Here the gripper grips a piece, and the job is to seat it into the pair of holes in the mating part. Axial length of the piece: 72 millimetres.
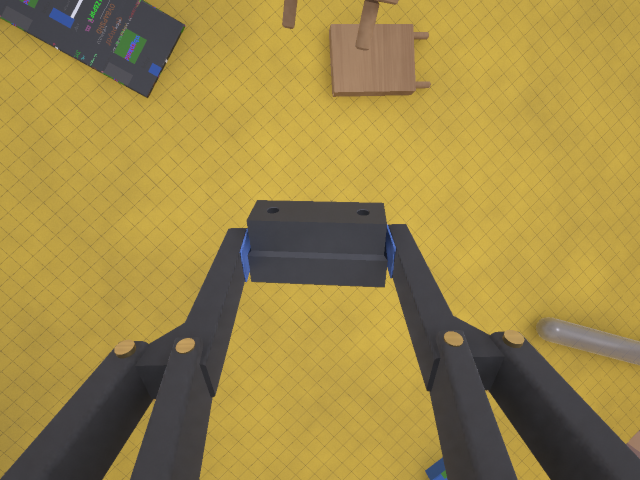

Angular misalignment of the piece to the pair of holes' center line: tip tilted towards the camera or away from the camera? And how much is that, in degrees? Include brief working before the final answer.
If it were straight, the piece would be seen about 87° from end-on
It's seen about 86° from end-on
Its back end leans 87 - 86 = 1° towards the camera, so its tip points away from the camera
So: 1° away
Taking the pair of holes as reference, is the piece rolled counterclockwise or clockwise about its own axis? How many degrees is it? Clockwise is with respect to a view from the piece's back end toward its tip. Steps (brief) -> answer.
Across its tip, its midline runs from [284, 26] to [367, 51]
Matched to the pair of holes, that would run from [264, 25] to [379, 49]
So it's rolled about 40° clockwise
So: 40° clockwise
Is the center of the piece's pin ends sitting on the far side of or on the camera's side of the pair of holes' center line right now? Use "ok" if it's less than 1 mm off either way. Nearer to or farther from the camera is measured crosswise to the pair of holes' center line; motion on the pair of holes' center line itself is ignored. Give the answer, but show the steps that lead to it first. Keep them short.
Tip at [322, 37], pair of holes at [317, 211]
Gap along the axis ≈ 56.2 mm
Pushed straight in, it lands at [324, 192]
Its miss has a component of 18.5 px away from the camera
Scale that way ≈ 1.13 px/mm
Offset = 18.5 / 1.13 = 16.4 mm
So: far side
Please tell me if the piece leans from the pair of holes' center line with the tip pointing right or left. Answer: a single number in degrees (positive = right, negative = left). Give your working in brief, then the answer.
Tip at [322, 37]
10 mm back along its center line: [327, 1]
If it were straight, that would be at [321, 1]
The difference has a component of 6.0 px right
At about 3.17 px/mm, that's 6.0 / 3.17 = 1.9 mm
Its back end leans asin(1.9 / 10) = 11° that way, so its tip points left
So: -11
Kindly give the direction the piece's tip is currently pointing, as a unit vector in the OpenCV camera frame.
[-0.17, 0.81, 0.57]
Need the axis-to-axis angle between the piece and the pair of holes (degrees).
11
